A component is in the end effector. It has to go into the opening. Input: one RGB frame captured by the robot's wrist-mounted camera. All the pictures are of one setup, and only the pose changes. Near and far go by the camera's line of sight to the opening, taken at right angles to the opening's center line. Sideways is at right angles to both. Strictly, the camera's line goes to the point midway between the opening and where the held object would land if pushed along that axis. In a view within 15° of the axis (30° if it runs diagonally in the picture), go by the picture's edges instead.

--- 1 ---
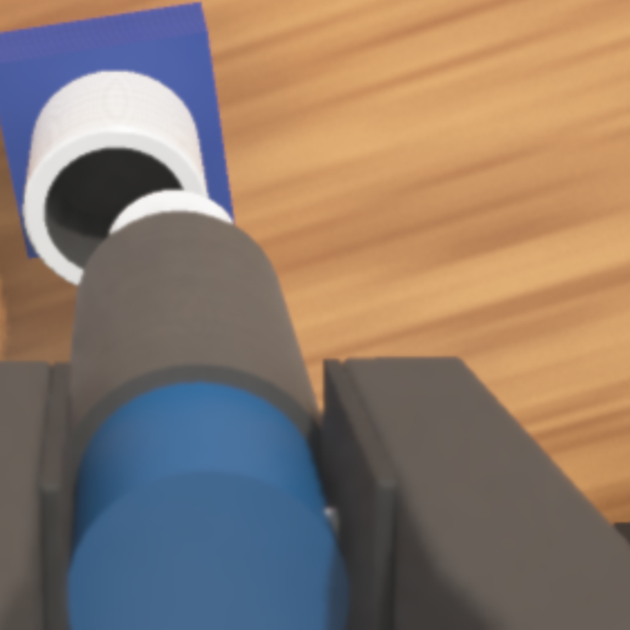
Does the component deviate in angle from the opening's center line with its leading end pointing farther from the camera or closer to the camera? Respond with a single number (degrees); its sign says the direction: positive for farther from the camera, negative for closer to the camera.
+9.1

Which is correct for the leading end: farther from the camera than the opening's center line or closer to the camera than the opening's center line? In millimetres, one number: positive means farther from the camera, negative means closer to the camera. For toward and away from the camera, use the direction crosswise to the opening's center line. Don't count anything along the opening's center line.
-1
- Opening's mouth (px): [116, 213]
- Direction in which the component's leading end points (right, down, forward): [0.02, -0.21, 0.98]

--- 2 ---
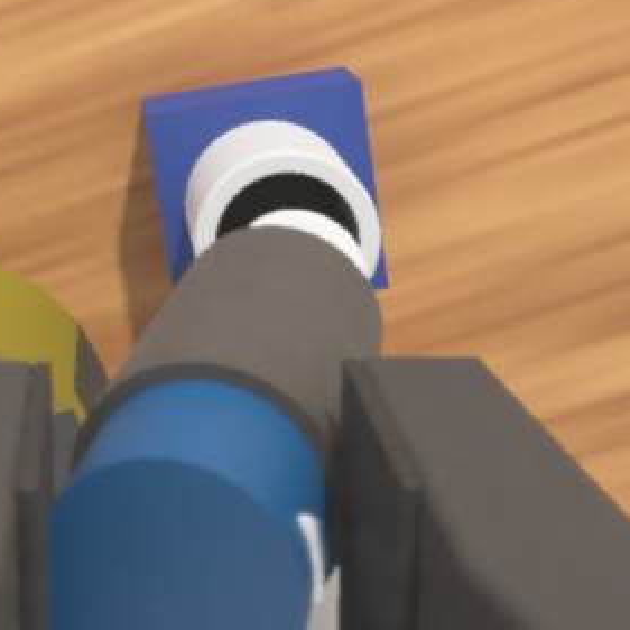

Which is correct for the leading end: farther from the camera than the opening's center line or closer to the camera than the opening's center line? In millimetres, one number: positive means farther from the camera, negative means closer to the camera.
0
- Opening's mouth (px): [287, 242]
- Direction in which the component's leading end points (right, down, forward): [0.27, -0.17, 0.95]

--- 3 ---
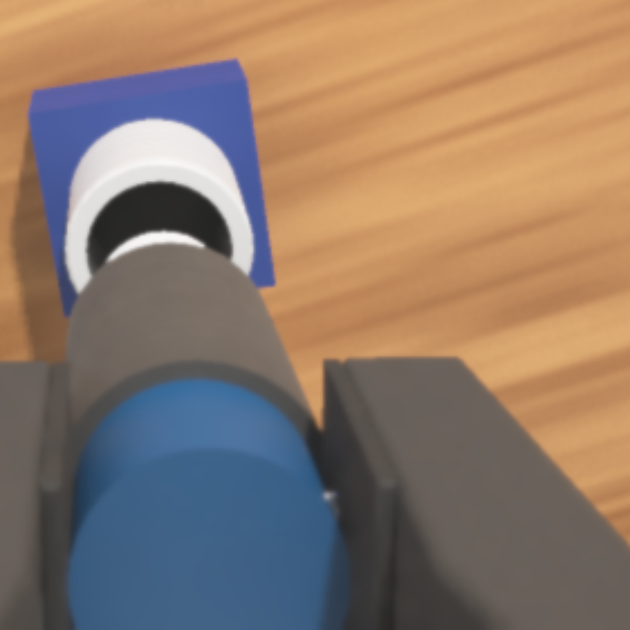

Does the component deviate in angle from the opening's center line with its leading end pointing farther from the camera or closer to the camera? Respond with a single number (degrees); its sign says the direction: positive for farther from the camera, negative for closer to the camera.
+6.4

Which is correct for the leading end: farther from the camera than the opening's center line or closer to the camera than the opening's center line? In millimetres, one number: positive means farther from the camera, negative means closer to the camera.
+2
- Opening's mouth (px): [159, 251]
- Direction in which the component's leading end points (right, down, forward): [0.01, -0.11, 0.99]

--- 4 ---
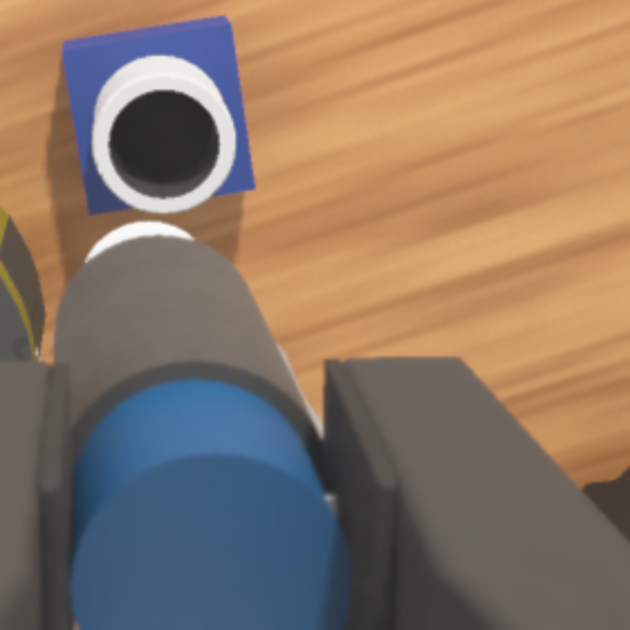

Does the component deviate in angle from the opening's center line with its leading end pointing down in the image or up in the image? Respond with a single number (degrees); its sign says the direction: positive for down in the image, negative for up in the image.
+1.7

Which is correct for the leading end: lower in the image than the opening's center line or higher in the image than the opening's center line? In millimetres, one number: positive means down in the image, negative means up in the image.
+4
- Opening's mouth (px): [164, 144]
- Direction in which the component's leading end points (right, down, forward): [-0.02, -0.14, 0.99]

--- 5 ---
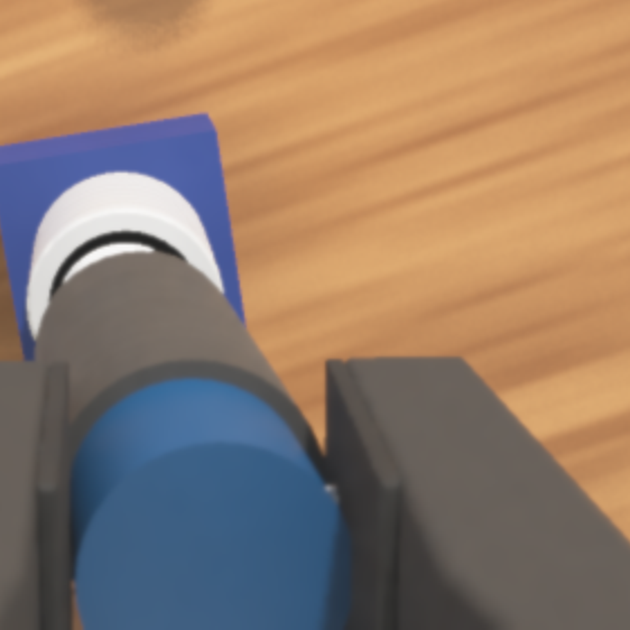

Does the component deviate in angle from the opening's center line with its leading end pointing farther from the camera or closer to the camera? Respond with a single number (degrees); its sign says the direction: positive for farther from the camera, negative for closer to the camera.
+2.9
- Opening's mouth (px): [125, 305]
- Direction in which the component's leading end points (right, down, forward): [-0.07, -0.09, 0.99]

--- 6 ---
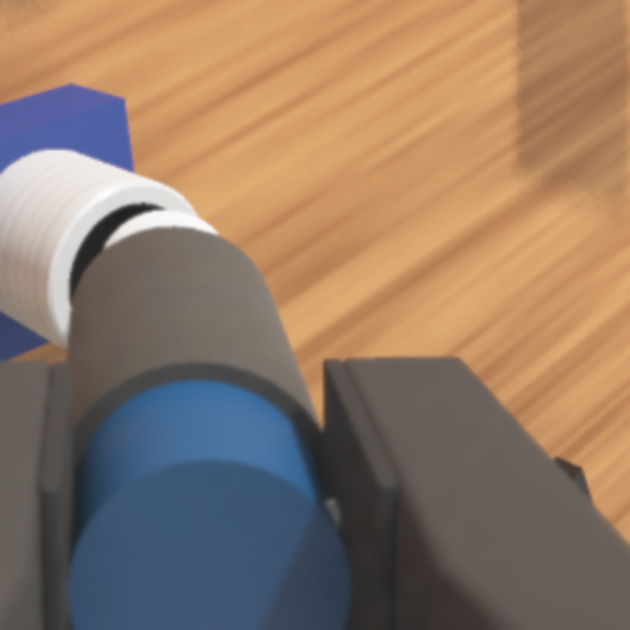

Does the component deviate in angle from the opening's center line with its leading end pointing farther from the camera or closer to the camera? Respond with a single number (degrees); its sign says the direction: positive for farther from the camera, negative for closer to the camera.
+30.7

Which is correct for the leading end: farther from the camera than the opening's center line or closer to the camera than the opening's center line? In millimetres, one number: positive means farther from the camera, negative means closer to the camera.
-1
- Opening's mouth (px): [131, 275]
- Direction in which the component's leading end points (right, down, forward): [0.01, -0.16, 0.99]

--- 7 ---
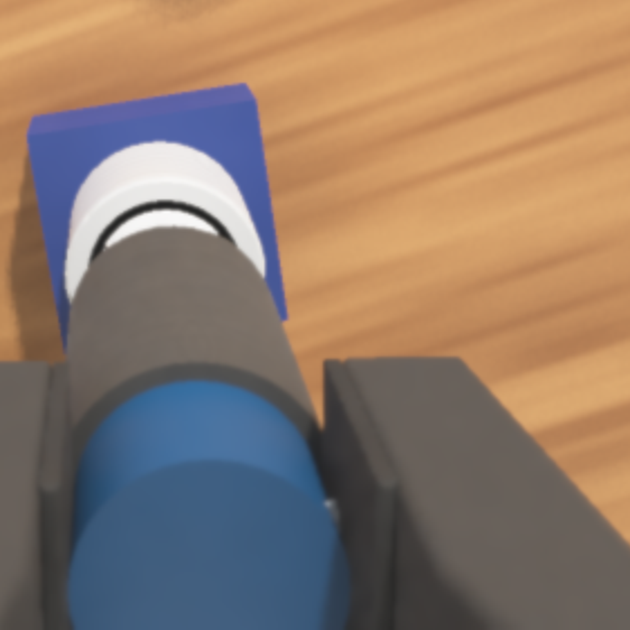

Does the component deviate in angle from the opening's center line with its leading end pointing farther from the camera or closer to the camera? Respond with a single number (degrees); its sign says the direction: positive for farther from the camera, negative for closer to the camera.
0.0

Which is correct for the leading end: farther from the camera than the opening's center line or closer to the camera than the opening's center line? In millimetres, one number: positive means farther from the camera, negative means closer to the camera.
0
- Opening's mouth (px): [165, 275]
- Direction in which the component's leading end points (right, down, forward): [0.01, -0.16, 0.99]
